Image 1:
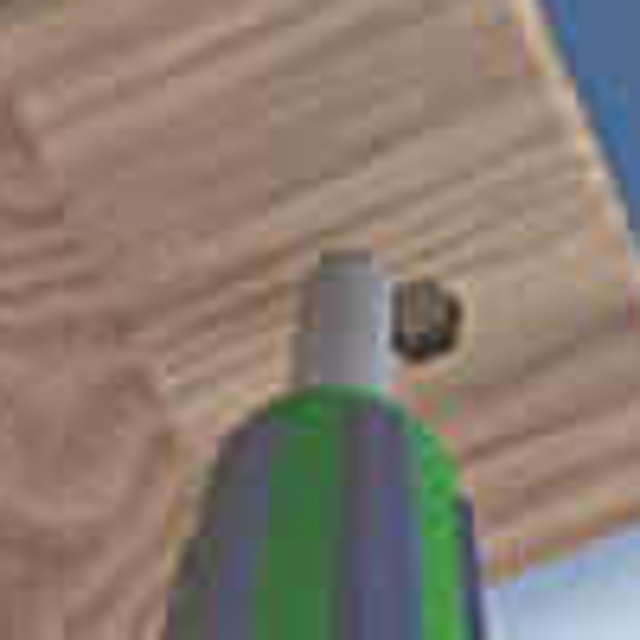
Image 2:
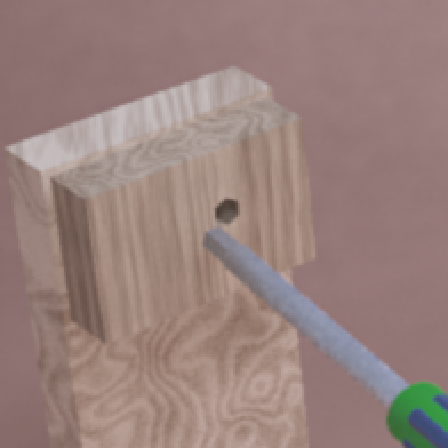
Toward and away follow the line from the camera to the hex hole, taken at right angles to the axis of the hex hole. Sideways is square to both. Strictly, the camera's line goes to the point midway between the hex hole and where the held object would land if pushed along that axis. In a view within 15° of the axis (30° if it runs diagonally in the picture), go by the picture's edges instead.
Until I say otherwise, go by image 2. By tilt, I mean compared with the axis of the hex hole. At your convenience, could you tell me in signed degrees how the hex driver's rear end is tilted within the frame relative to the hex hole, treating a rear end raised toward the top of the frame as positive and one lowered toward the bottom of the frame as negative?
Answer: -5°
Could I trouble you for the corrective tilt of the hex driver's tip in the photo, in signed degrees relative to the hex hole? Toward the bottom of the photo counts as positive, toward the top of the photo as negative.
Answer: +5°
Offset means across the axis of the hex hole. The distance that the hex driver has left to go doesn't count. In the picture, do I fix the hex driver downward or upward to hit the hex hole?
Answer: Fix it upward in the picture.
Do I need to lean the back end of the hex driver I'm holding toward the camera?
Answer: No.
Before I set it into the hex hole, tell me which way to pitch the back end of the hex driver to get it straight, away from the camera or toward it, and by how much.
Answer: Away from the camera by 5°
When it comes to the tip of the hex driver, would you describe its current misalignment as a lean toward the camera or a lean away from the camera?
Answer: Away
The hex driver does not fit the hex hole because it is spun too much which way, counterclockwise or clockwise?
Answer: clockwise
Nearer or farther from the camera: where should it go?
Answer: farther
